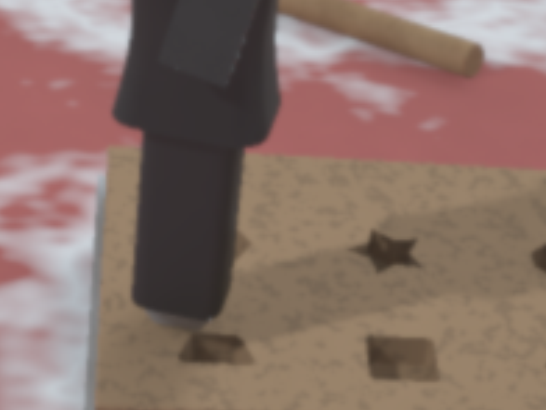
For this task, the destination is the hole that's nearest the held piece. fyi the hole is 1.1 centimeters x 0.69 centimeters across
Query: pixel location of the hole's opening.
(216, 348)
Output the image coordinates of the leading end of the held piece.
(179, 318)
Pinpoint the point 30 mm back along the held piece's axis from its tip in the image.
(193, 144)
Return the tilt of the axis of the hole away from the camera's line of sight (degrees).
52 deg
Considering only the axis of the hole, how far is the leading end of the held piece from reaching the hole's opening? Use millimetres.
1 mm
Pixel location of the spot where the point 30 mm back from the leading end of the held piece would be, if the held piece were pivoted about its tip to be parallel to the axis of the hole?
(193, 144)
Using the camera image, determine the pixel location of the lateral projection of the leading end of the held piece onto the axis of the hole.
(216, 343)
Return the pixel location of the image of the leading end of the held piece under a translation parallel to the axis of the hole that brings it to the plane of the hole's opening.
(178, 323)
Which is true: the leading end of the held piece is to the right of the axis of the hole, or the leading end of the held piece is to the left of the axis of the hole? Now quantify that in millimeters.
Left, 6 mm
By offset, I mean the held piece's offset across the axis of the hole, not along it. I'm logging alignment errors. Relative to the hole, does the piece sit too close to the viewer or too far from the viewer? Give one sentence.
It sits too far from the viewer.
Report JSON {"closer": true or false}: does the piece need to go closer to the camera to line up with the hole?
{"closer": true}
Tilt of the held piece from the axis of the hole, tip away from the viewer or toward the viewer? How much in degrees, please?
0 deg
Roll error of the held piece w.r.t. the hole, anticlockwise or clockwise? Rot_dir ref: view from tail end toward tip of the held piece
Clockwise
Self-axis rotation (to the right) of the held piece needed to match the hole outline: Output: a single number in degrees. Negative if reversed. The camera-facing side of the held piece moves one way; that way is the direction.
14
